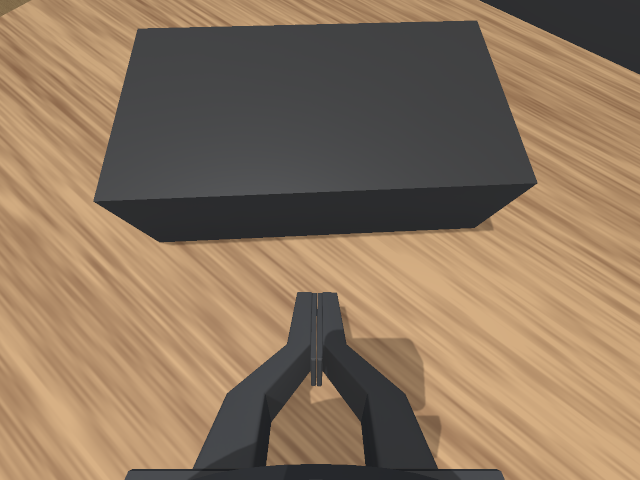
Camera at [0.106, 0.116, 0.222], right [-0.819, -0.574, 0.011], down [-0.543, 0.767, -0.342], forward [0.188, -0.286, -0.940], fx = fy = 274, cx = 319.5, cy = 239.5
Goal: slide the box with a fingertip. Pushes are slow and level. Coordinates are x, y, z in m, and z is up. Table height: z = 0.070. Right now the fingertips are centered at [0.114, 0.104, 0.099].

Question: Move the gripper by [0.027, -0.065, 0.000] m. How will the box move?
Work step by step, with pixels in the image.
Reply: The push goes from [317, 306] to [346, 172].
In the image, it goes mostly up.
The center of mass is at [315, 133]. Projected to the push's height, it's at [315, 128].
The push's line passes right of the center of mass.
Pushing up, right of the center of mass, turns it counterclockwise.
Answer: It slides, and turns counterclockwise by about 5° (seen from above).
